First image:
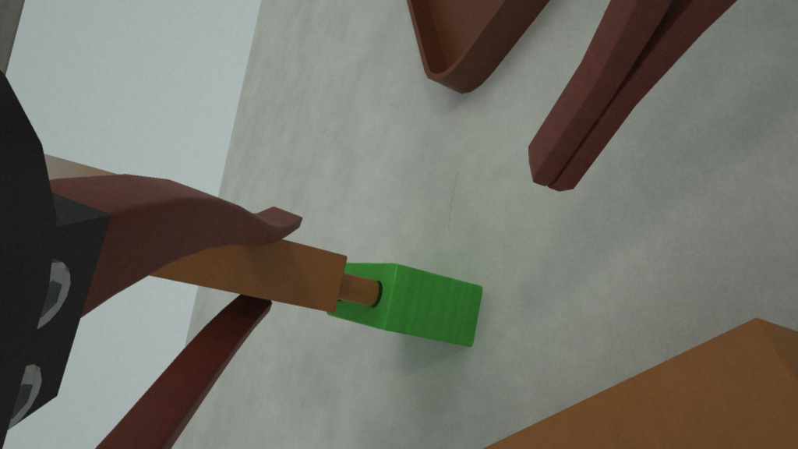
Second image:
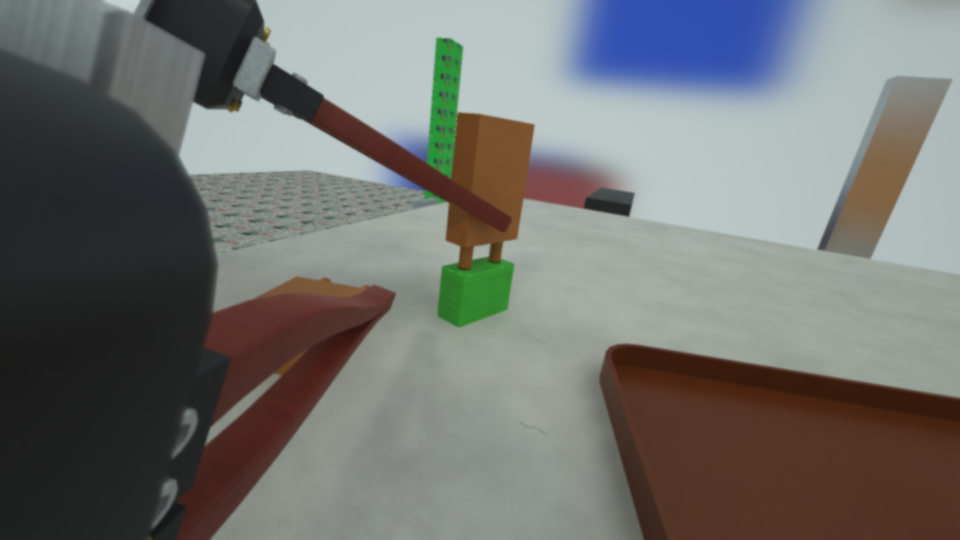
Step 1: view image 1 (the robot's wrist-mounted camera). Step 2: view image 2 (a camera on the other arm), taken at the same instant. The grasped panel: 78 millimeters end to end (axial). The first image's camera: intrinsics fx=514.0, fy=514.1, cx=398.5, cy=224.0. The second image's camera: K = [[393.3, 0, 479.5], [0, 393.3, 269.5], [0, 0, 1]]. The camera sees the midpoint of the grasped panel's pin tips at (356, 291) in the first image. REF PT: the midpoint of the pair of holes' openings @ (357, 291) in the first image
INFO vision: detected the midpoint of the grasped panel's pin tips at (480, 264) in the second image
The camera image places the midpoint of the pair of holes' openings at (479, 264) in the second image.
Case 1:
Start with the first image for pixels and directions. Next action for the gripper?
It's lined up and straight, so push it straight in.
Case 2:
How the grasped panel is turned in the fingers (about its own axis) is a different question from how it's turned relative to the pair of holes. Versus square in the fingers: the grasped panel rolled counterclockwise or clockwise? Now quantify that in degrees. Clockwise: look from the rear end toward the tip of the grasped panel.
counterclockwise, 20 degrees
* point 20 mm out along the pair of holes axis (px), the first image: (295, 277)
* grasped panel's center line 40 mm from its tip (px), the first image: (223, 260)
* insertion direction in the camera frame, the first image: [0.85, 0.26, 0.45]
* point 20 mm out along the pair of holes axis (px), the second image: (484, 230)
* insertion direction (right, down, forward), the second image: [-0.12, 0.94, 0.32]
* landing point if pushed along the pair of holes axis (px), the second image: (480, 264)
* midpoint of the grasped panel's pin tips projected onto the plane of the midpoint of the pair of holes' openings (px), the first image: (357, 291)
